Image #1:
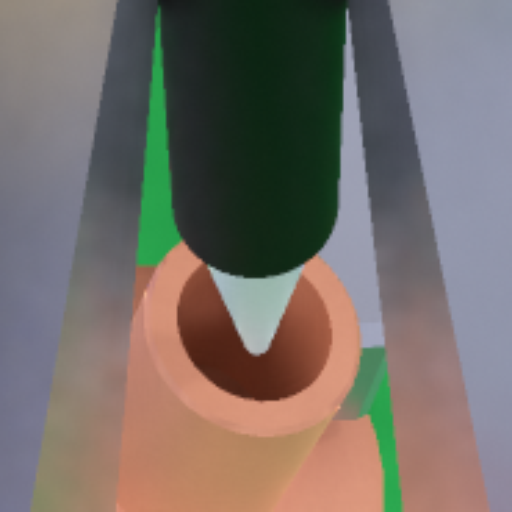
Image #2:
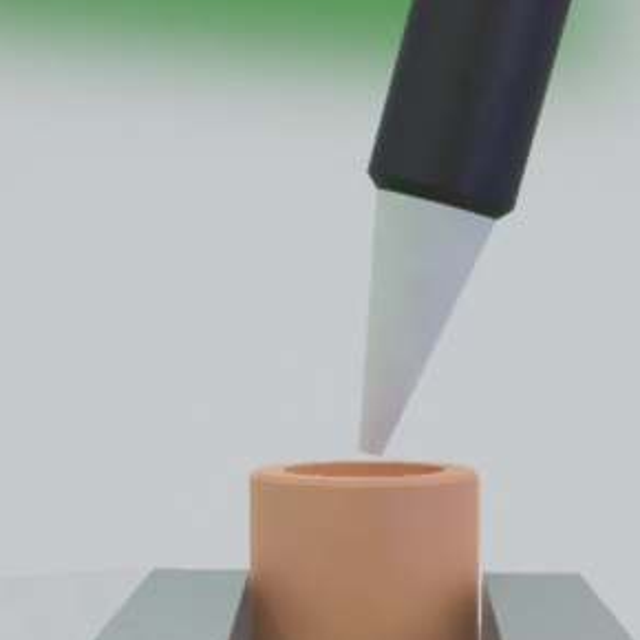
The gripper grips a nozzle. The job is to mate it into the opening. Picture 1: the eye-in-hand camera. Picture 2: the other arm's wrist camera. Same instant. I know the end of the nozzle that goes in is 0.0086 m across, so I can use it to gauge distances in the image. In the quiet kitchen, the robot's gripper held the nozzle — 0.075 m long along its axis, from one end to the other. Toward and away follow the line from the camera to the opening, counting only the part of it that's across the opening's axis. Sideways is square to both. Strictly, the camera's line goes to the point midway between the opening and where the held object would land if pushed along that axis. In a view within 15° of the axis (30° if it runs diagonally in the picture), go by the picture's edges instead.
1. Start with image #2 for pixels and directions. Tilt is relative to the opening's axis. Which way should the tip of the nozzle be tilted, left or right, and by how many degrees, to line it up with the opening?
Right, 15 degrees
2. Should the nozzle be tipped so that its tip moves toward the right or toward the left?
Its tip should move toward the right.
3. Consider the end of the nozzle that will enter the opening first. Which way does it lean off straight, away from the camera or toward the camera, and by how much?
Away from the camera, 2°
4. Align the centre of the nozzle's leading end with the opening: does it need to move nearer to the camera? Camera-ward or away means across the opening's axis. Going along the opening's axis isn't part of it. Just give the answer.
yes
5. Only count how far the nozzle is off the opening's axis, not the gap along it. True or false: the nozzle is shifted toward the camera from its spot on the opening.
False
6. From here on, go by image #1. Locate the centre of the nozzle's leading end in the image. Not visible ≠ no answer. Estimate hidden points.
(257, 342)
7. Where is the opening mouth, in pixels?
(254, 324)
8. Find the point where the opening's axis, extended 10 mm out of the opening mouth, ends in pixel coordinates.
(292, 254)
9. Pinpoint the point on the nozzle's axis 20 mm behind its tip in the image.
(255, 192)
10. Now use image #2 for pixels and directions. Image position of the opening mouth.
(364, 469)
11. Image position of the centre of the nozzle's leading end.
(369, 453)
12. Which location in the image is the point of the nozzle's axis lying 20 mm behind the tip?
(444, 175)
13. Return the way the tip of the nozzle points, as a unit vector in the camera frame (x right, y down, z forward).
[-0.26, 0.96, 0.12]
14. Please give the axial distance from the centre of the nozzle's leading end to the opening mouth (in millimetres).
1
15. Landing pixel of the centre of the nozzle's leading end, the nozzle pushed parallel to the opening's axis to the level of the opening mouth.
(369, 466)
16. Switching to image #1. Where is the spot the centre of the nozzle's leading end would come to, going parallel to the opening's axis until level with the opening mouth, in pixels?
(253, 349)
